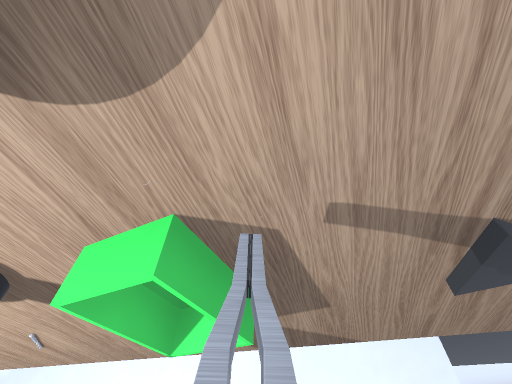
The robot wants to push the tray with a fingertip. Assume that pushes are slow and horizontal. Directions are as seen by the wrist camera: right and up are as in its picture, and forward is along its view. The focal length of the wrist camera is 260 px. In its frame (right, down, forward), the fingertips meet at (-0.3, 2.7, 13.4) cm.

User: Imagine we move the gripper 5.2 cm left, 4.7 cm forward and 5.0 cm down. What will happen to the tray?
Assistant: It slides along with almost no turn.
